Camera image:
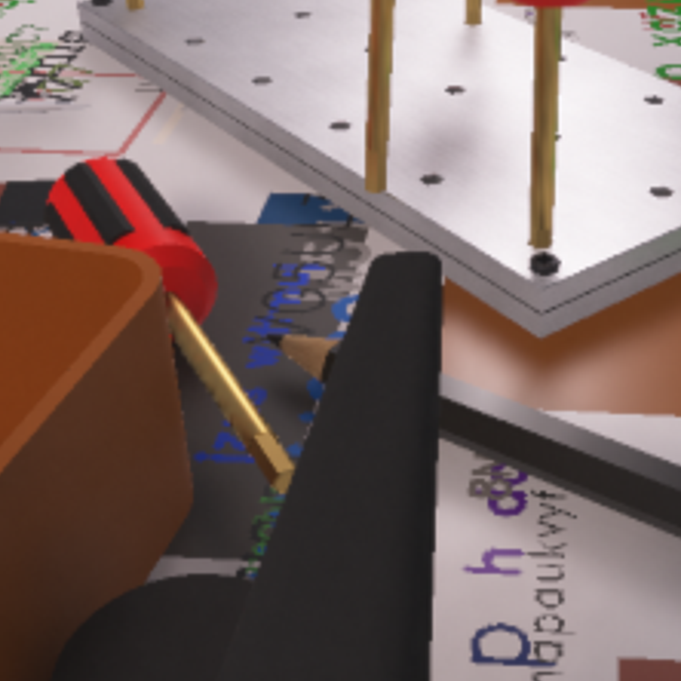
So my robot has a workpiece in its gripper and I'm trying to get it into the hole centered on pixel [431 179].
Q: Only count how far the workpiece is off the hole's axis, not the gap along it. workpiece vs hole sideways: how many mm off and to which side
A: 12.2 mm, left
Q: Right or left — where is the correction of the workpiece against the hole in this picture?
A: Right
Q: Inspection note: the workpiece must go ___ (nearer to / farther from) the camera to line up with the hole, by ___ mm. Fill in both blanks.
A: Farther from, 4.7 mm
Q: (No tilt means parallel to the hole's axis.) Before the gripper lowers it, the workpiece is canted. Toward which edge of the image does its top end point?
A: Right
